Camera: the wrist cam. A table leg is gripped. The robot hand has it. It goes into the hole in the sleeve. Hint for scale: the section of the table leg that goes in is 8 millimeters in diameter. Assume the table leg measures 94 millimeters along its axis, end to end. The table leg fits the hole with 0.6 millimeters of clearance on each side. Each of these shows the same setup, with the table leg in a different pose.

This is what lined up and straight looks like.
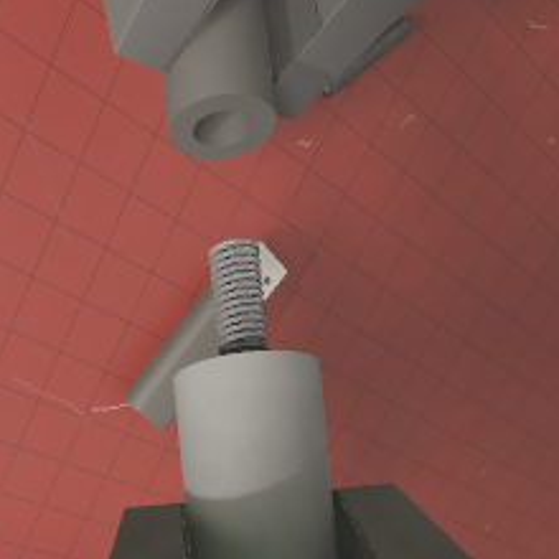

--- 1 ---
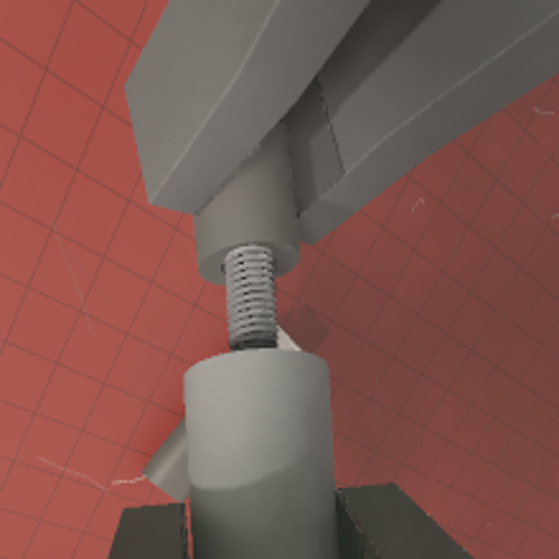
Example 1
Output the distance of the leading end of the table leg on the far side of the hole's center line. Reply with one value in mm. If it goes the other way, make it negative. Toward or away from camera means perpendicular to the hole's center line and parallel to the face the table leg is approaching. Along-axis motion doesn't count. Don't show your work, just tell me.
-4.3

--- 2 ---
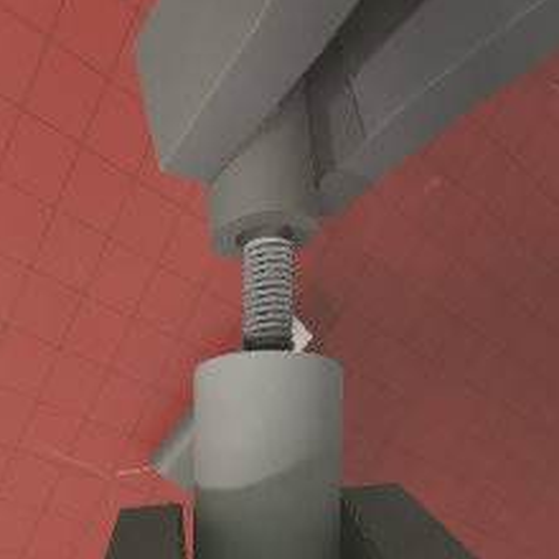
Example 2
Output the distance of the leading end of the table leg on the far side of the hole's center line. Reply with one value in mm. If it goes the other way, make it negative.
-1.3
